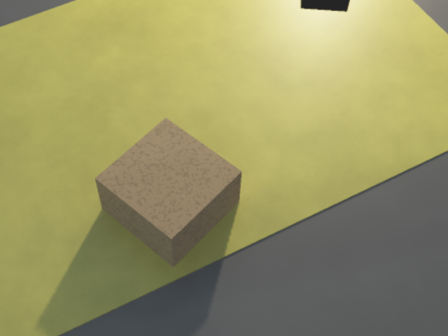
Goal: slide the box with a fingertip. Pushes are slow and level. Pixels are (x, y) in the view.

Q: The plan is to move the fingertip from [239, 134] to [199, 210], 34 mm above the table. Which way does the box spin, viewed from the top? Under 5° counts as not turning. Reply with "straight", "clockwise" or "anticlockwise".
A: clockwise
